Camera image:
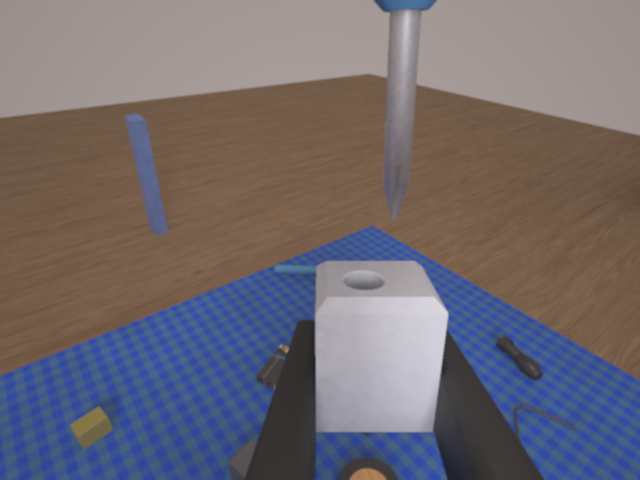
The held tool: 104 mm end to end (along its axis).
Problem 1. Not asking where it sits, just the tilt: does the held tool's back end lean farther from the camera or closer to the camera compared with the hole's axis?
closer
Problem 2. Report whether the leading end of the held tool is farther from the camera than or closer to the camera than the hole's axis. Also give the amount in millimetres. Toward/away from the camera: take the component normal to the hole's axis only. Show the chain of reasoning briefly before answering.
Tip at (393, 219), hole at (363, 279)
Gap along the axis ≈ 11.0 mm
Pushed straight in, it lands at (390, 265)
Its miss has a component of 16.3 px farther from the camera
Scale that way ≈ 1.96 px/mm
Offset = 16.3 / 1.96 = 8.3 mm
Final answer: farther, 8.3 mm
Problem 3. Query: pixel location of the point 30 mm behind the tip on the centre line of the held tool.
(402, 69)
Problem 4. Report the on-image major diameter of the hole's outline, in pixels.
40 px
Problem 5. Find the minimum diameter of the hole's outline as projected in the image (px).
18 px
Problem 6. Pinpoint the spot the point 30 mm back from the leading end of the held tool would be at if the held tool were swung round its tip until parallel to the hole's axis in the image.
(404, 69)
